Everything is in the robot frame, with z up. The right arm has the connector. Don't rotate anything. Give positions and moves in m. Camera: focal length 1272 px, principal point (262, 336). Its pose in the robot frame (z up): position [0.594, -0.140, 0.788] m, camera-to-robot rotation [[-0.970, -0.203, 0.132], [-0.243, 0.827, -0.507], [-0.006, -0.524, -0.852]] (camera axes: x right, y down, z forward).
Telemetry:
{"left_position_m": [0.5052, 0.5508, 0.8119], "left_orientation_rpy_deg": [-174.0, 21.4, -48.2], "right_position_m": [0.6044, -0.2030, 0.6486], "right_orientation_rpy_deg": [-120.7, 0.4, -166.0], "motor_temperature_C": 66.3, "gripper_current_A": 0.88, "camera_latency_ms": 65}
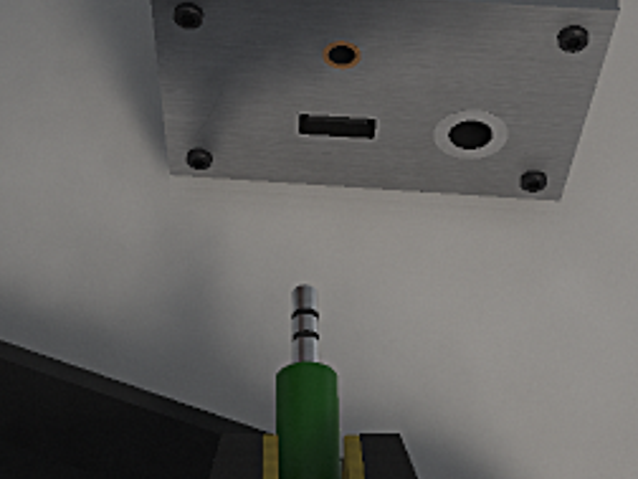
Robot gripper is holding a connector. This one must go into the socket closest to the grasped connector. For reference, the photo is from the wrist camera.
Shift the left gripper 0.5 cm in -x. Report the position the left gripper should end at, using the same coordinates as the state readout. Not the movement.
[0.5002, 0.5508, 0.8119]

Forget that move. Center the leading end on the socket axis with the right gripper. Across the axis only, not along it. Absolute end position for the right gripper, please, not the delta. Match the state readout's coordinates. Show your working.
Now at [0.6044, -0.2030, 0.6486]
Move by [-0.0025, -0.0004, -0.0008]
x: 0.6044 - 0.0025 = 0.6019
y: -0.2030 - 0.0004 = -0.2034
z: 0.6486 - 0.0008 = 0.6478
Final answer: [0.6019, -0.2034, 0.6478]

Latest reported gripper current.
0.88 A
